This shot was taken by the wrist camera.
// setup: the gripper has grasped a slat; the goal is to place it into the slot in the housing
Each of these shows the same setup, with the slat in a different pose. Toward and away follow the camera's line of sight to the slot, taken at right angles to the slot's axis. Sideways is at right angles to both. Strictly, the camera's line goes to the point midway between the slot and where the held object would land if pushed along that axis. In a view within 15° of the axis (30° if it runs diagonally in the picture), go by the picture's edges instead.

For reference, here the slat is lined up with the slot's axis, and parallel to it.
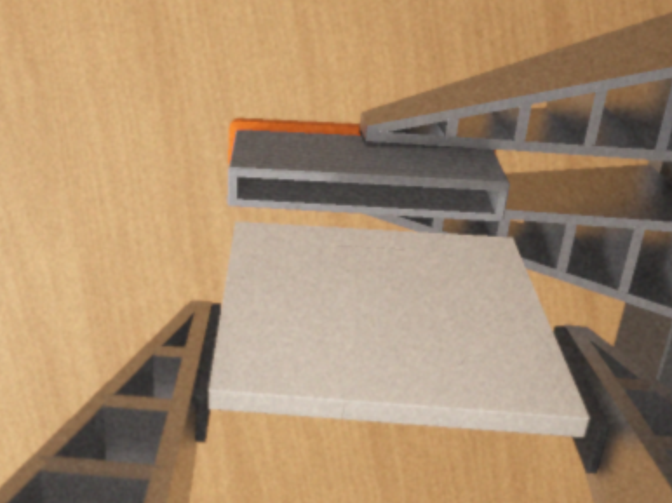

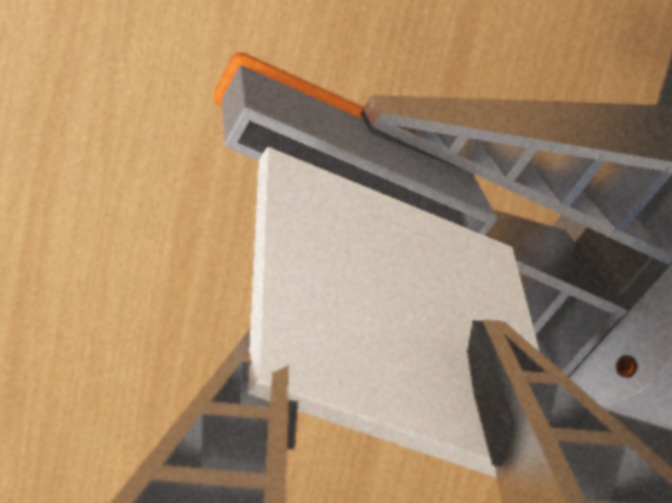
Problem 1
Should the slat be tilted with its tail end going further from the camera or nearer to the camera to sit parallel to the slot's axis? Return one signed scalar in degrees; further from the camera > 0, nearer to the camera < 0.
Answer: -8
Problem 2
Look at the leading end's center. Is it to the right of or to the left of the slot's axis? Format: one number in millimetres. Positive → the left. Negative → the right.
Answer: -2.8
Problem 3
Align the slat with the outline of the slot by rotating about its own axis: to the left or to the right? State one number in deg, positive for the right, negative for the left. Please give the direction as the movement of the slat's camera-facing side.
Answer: 1
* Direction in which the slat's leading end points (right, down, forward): [0.07, -0.66, 0.75]

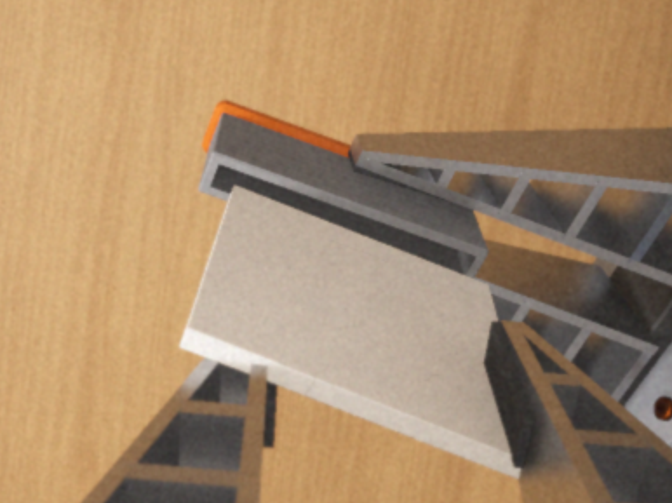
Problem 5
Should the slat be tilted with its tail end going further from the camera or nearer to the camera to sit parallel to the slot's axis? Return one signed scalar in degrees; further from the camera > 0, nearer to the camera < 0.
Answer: 3
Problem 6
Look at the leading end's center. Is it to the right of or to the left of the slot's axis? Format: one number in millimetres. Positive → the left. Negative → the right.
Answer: -2.2
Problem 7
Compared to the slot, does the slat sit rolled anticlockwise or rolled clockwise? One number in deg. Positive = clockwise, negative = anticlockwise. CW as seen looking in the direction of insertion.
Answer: 0
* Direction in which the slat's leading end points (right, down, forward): [0.15, -0.40, 0.90]

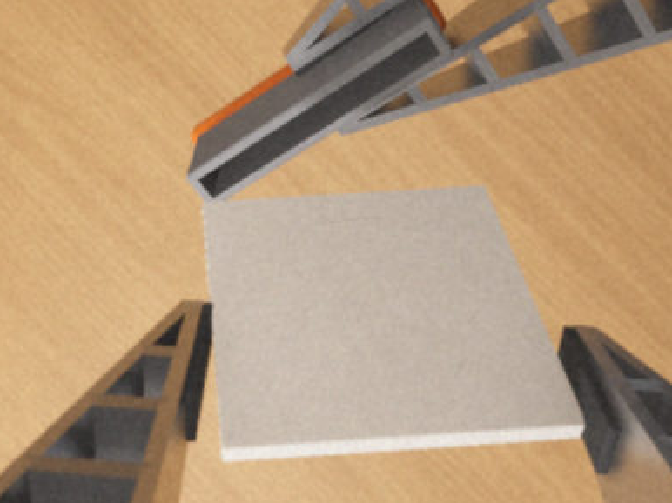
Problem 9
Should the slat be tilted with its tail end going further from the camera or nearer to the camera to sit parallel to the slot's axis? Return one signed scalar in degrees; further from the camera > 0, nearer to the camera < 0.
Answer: -18
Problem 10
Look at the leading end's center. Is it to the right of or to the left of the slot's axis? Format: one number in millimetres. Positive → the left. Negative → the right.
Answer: -4.6
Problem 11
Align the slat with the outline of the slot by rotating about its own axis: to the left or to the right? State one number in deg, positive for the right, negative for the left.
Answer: -36
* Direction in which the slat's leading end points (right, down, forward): [-0.06, -0.68, 0.73]

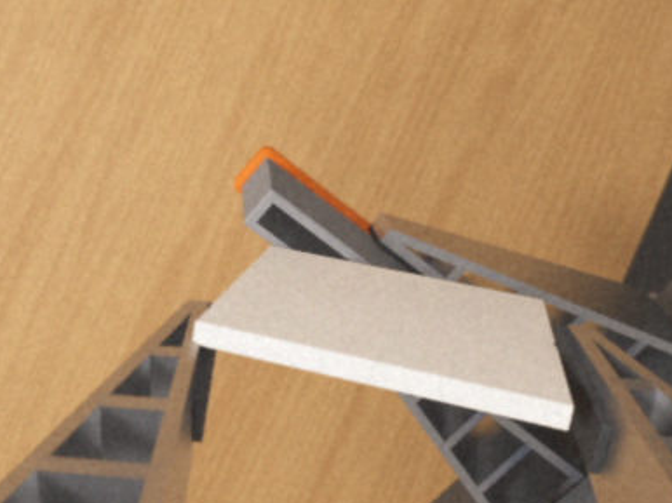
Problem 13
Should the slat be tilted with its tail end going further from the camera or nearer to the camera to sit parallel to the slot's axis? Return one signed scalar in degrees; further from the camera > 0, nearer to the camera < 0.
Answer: 15
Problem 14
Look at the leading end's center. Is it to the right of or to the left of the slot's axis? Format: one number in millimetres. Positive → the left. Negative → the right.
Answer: -6.3
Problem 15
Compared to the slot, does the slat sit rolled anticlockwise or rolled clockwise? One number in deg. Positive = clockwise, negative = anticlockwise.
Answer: -32
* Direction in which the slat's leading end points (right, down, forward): [0.28, -0.17, 0.95]

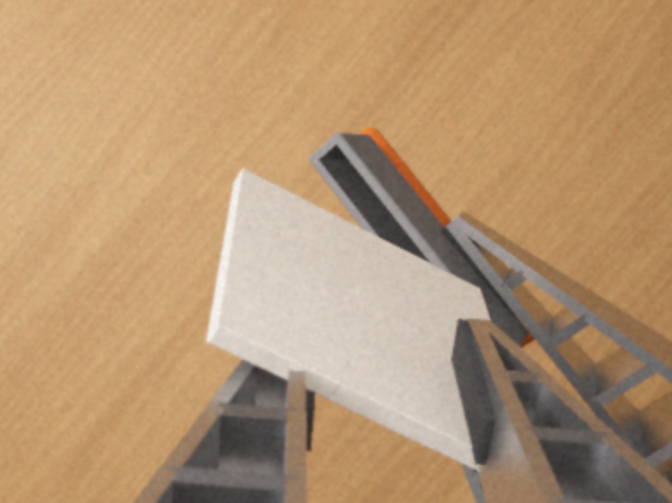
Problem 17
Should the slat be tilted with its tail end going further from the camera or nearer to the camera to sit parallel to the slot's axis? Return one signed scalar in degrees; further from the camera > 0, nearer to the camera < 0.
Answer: 12
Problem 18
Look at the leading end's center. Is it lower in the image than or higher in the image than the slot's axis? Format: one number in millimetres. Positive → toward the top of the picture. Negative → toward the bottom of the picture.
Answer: 5.2
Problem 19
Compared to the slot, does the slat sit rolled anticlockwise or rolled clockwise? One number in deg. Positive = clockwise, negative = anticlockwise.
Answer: -16
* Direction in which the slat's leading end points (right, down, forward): [0.10, -0.45, 0.89]

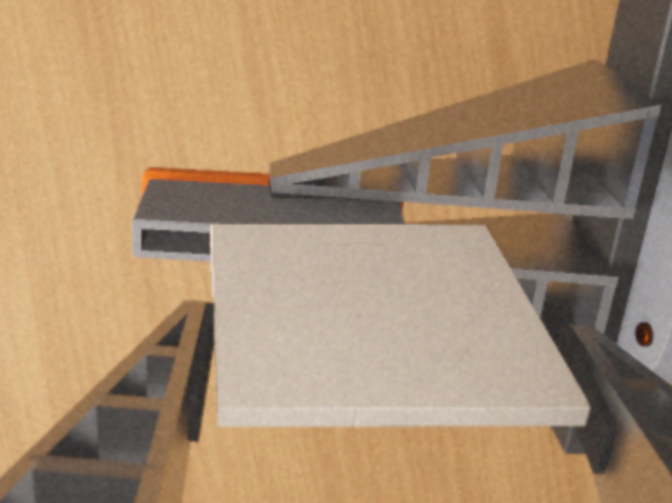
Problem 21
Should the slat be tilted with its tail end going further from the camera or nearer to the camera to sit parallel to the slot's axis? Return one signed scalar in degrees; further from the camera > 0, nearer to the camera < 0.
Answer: -3
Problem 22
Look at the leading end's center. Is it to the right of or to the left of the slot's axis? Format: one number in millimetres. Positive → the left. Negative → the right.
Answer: -14.9
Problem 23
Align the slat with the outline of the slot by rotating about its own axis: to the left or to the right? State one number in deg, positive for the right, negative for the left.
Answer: 0
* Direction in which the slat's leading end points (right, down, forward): [-0.02, -0.48, 0.88]

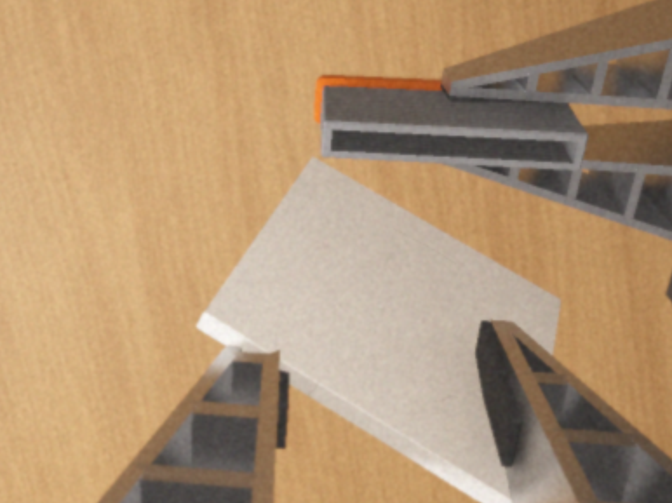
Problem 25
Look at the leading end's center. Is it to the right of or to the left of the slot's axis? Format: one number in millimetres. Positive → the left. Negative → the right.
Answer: 8.1
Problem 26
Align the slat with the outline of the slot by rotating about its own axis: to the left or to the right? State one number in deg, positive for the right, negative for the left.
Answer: -22
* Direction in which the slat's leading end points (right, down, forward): [0.40, -0.48, 0.78]
